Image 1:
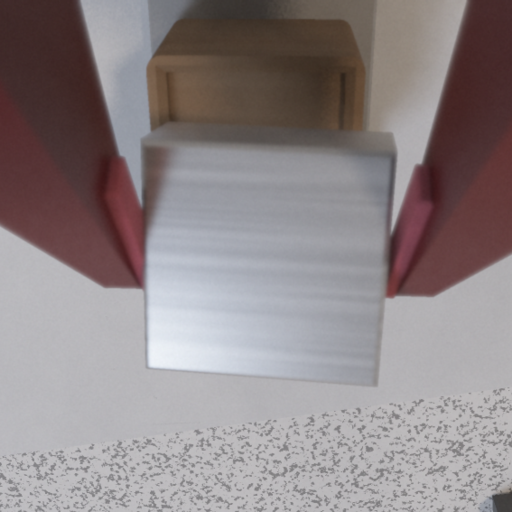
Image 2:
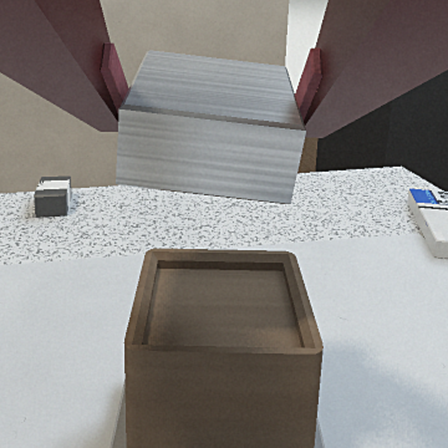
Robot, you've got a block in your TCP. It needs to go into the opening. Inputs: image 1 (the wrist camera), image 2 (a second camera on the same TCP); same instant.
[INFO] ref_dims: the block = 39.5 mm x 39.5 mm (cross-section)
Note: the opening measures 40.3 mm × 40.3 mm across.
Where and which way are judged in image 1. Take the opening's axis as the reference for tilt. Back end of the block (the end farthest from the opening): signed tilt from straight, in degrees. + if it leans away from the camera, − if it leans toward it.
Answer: -10°

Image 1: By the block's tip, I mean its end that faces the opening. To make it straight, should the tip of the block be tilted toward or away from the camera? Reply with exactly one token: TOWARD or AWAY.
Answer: TOWARD

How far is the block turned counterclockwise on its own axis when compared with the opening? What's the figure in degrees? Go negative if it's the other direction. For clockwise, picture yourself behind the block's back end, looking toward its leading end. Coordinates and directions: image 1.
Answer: -1

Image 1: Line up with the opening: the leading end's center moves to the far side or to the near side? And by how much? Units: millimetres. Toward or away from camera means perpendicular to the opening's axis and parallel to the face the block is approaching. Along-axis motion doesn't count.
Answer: far side, 1.9 mm

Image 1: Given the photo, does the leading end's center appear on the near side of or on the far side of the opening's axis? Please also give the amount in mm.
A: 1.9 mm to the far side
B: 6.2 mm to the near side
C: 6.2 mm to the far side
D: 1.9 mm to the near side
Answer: D

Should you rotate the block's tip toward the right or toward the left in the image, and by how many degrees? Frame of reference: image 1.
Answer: Toward the left, 6°

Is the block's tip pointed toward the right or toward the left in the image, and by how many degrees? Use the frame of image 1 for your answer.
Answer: Toward the right, 6°

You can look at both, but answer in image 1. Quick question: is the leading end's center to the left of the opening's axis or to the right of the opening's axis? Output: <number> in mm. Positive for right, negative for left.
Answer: +5.1

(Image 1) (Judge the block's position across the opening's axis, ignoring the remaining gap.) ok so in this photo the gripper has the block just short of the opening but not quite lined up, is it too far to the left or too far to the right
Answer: too far to the right
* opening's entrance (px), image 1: (256, 160)
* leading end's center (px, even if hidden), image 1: (275, 233)
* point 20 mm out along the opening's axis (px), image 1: (252, 194)
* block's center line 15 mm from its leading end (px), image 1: (266, 258)
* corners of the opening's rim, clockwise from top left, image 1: (164, 74), (346, 75), (339, 238), (175, 236)
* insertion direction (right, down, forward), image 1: [0.02, -0.47, 0.88]
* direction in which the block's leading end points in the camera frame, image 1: [0.11, -0.31, 0.94]
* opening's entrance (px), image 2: (222, 292)
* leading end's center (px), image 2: (206, 154)
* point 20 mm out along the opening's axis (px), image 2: (224, 227)
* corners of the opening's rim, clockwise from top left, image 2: (157, 254), (283, 257), (305, 342), (141, 339)
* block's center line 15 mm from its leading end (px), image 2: (213, 101)
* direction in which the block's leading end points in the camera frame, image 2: [-0.11, 0.91, 0.41]
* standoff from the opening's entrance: 41.5 mm
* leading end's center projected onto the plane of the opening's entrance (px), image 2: (203, 295)
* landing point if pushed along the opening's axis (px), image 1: (278, 154)
